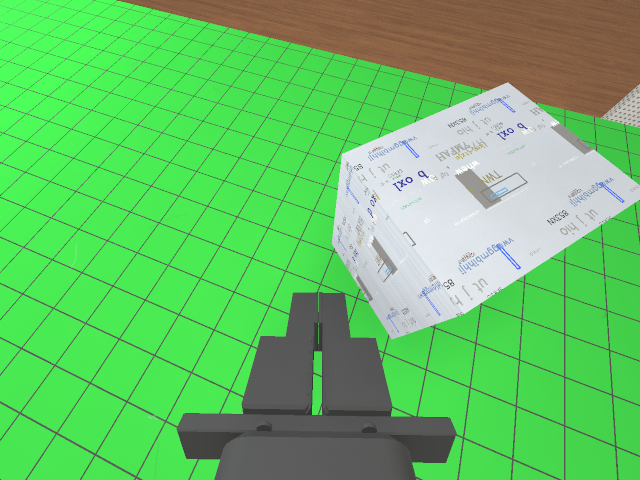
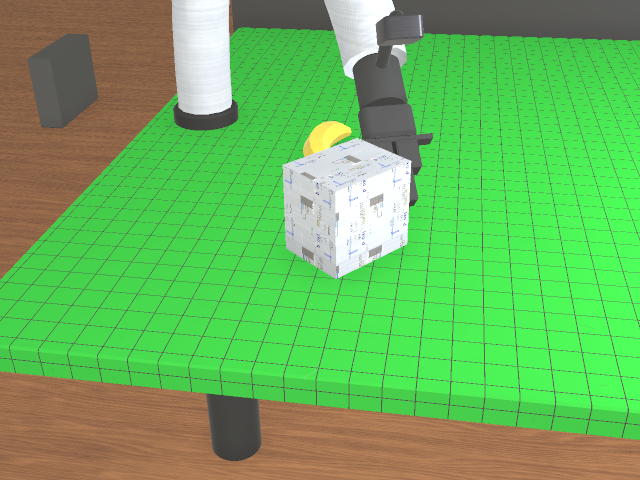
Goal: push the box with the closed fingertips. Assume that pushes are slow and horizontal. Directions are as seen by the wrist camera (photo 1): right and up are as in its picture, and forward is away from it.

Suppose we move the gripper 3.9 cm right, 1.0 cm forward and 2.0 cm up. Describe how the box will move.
It slides along with almost no turn.

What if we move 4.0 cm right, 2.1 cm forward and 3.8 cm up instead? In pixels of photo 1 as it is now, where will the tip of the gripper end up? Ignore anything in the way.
[379, 241]
